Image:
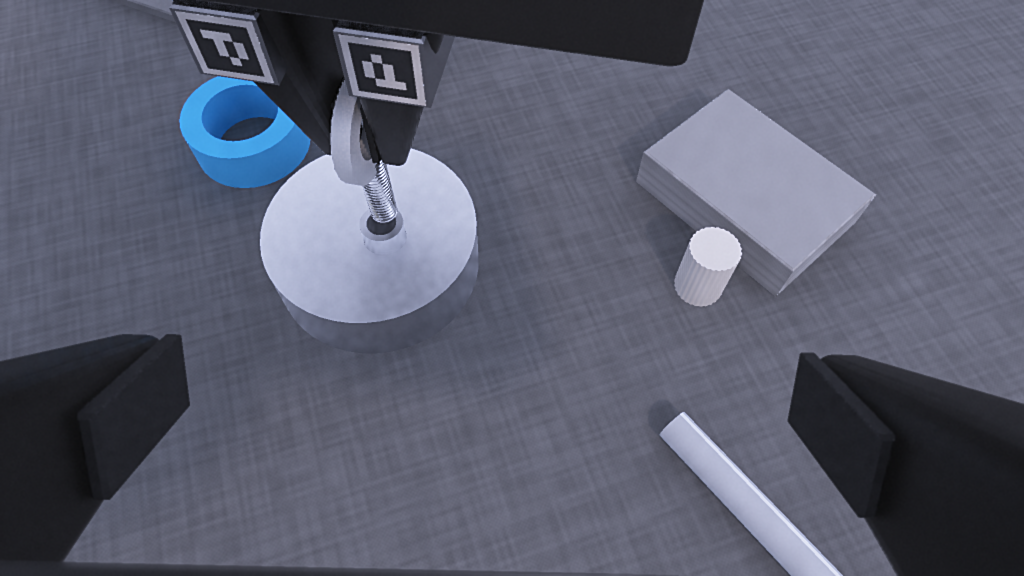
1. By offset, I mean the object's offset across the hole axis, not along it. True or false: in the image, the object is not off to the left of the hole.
True

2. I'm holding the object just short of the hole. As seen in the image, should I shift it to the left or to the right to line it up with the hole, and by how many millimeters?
To the left, 1.6 mm

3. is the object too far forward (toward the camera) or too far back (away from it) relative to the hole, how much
too far back, 3.2 mm
